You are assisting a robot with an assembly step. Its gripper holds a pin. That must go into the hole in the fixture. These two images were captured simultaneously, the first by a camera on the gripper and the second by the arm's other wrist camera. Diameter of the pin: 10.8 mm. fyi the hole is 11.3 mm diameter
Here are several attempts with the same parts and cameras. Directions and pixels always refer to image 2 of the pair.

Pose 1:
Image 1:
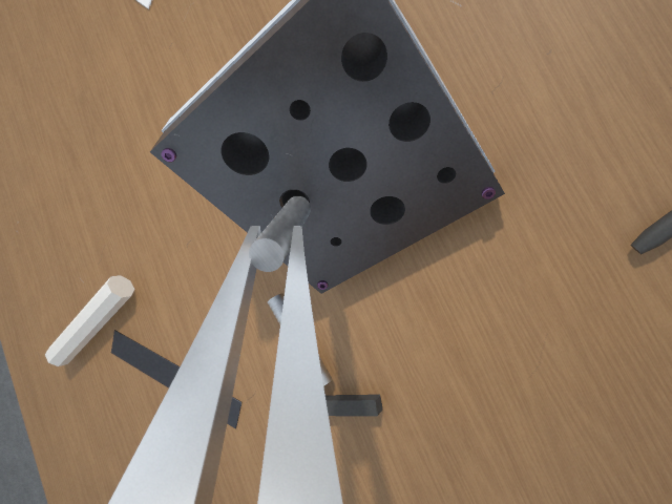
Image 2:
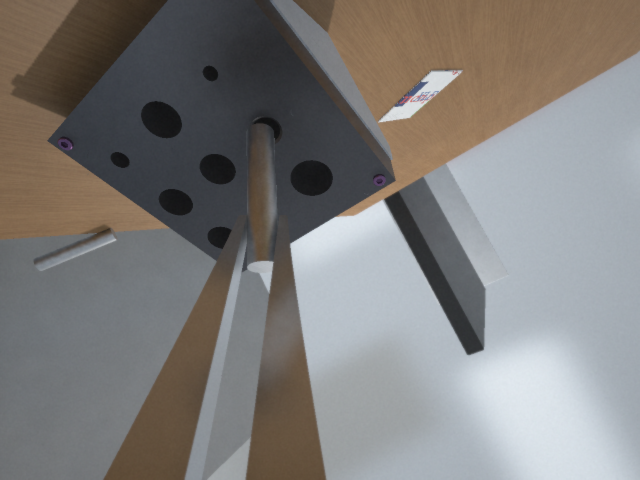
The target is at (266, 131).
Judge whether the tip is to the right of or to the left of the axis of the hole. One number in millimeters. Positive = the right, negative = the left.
-2.1
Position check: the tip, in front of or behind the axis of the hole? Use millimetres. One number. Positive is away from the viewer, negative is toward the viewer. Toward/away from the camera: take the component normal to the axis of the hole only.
-0.5

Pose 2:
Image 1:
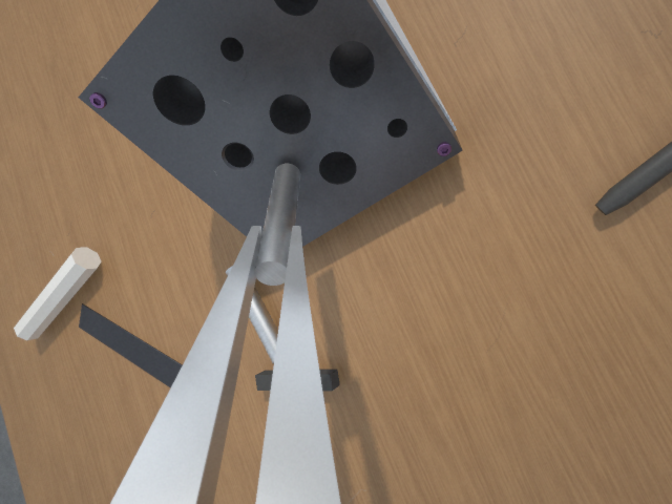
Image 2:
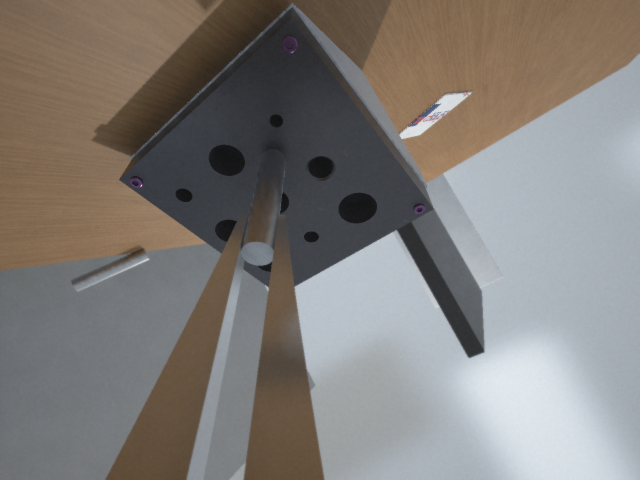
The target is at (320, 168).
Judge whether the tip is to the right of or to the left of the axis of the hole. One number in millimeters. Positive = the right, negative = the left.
-20.9
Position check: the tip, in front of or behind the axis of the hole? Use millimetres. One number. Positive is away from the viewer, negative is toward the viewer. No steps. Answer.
-5.1
